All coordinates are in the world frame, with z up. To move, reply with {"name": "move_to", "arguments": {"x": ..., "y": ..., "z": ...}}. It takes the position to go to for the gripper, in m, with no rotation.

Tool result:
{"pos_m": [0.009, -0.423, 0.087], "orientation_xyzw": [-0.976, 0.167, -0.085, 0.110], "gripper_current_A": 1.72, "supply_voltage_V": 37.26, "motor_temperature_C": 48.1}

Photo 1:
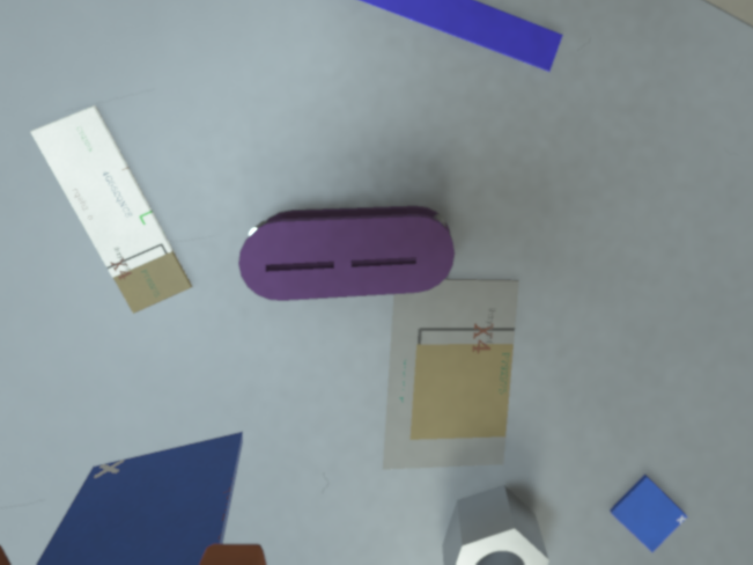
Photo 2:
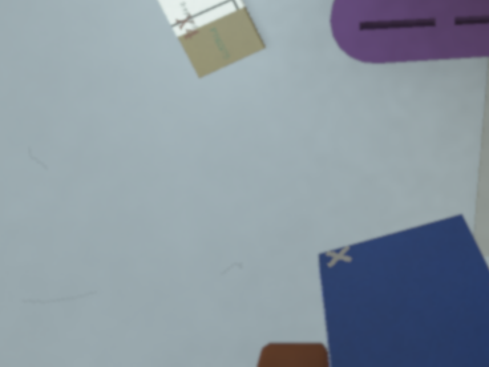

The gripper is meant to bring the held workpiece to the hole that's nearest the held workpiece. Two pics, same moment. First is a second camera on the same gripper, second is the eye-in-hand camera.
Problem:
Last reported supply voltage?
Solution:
37.26 V
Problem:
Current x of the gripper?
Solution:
0.009
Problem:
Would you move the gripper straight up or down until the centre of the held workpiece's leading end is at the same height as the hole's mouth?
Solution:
{"name": "move_to", "arguments": {"x": 0.009, "y": -0.423, "z": 0.005}}
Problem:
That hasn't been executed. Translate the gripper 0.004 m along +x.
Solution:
{"name": "move_to", "arguments": {"x": 0.013, "y": -0.423, "z": 0.087}}
